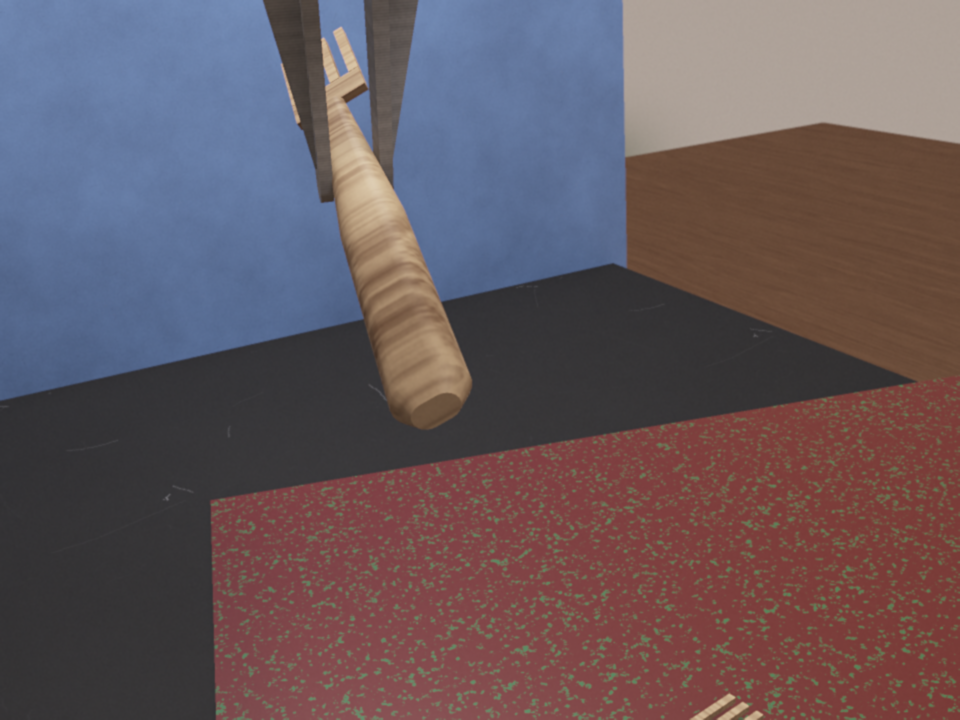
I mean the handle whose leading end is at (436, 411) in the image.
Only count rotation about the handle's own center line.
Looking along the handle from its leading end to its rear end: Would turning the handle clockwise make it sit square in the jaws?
Yes
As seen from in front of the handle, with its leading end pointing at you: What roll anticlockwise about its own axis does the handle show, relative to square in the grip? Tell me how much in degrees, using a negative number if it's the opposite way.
28
